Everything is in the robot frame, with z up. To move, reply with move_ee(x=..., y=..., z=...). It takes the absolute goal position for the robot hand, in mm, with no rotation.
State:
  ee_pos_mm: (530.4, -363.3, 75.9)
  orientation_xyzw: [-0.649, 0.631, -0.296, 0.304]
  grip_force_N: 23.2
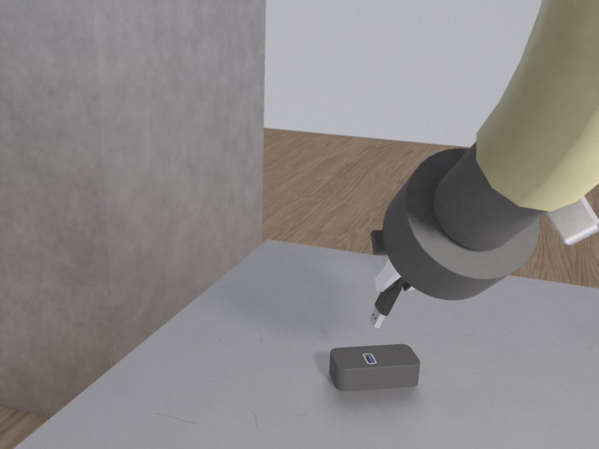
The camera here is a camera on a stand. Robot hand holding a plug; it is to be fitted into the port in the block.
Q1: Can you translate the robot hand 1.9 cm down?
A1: move_ee(x=530.4, y=-363.3, z=56.9)
